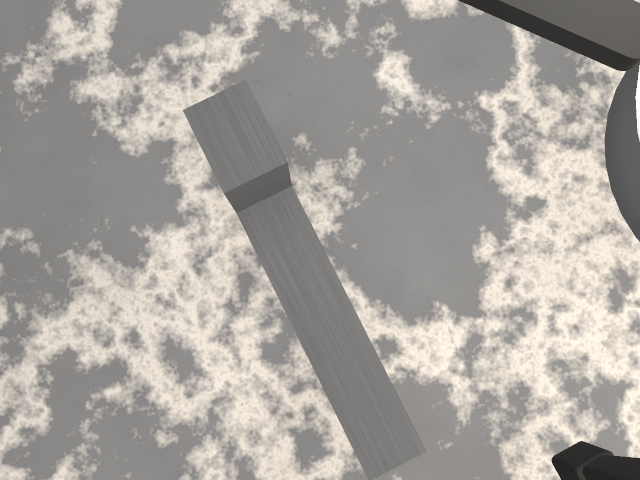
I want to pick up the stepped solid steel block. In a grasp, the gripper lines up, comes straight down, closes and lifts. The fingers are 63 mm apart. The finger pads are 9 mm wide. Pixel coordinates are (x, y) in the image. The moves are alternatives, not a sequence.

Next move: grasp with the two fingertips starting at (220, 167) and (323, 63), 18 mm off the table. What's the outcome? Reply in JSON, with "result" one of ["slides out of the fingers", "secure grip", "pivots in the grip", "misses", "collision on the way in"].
{"result": "collision on the way in"}

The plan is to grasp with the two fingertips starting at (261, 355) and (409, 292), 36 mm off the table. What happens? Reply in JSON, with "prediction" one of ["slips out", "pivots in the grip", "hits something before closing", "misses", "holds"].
{"prediction": "misses"}
